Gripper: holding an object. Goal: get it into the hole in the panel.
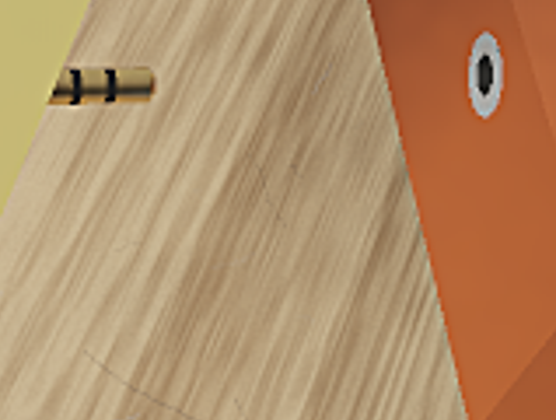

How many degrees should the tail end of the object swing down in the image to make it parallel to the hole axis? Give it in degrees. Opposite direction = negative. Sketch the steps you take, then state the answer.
Tip at [151, 84]
10 mm back along its center line: [54, 86]
If it were straight, that would be at [50, 88]
The difference has a component of 1.2 px up in the image
At about 10.29 px/mm, that's 1.2 / 10.29 = 0.1 mm
Its tail end leans asin(0.1 / 10) = 1° that way, so its tip points down in the image
Final answer: 1
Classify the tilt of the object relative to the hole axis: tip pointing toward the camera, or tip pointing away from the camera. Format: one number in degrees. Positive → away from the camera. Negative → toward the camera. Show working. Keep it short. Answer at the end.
If it were straight, the object would be seen about 81° from end-on
It's seen about 70° from end-on
Its tail end leans 81 - 70 = 11° toward the camera, so its tip points away from the camera
Final answer: 11
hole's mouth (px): [485, 75]
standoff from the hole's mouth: 32.7 mm
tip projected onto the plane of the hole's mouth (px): [476, 74]
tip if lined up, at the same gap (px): [155, 85]
